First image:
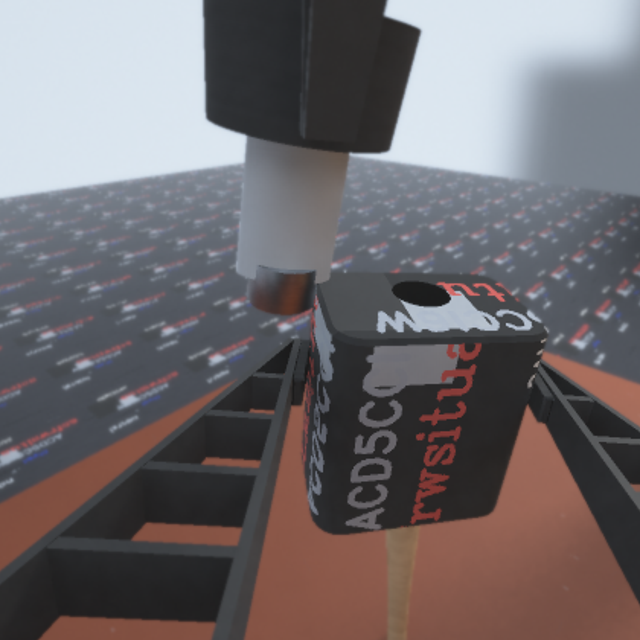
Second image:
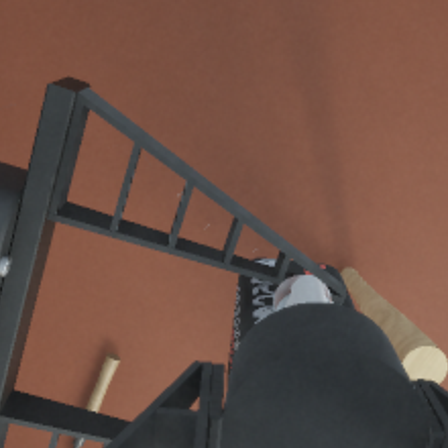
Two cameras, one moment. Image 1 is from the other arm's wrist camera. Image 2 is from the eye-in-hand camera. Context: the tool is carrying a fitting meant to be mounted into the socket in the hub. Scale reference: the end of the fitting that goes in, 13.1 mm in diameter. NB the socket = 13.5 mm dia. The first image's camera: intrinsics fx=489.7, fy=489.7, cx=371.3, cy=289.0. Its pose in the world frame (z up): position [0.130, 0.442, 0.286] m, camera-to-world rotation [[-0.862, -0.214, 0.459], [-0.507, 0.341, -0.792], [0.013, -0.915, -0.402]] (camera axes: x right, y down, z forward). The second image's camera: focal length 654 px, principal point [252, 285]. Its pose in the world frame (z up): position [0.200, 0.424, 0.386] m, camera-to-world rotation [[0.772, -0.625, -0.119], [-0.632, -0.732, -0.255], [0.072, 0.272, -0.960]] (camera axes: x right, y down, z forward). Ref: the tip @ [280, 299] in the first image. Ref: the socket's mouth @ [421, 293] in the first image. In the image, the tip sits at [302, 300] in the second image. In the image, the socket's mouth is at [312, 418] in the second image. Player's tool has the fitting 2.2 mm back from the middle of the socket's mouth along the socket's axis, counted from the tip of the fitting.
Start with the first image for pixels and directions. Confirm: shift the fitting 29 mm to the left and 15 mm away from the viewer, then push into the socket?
Not yet. That move goes the wrong way. Swing the fitting's rear end 4° to the left, pivoting on its tip. Shift the fitting 29 mm to the right and 15 mm away from the viewer. Then slide it straight in.
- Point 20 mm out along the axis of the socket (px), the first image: [436, 207]
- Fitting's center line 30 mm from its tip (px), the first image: [299, 143]
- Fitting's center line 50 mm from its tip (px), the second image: [323, 439]
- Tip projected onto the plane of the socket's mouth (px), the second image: [301, 296]
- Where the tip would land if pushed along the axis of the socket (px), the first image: [280, 309]
